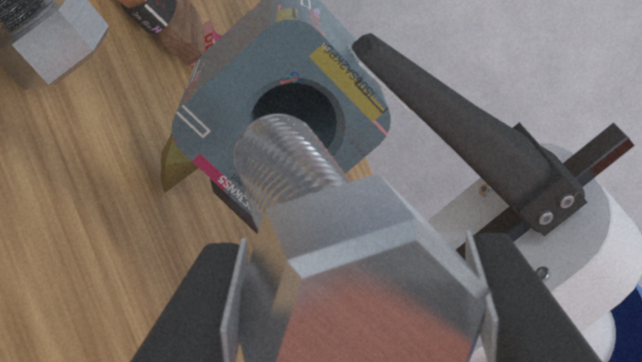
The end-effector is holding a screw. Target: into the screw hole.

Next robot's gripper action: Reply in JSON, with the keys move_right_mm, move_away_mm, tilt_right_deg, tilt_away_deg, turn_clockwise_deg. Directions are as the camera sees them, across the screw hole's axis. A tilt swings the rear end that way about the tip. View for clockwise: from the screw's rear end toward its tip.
{"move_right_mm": 4.1, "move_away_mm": -1.7, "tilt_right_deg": -11, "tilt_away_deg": 3, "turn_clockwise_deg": 0}
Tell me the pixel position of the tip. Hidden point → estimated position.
(275,153)
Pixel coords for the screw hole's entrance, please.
(293,127)
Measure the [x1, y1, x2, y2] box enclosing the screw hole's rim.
[249, 85, 337, 167]
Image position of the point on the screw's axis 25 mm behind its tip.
(298,195)
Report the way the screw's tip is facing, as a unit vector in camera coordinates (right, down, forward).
[-0.27, -0.28, 0.92]
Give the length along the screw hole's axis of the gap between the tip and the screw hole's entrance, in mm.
12.7
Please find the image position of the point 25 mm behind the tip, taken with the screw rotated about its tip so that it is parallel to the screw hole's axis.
(273,202)
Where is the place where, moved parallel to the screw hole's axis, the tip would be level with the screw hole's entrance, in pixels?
(276,133)
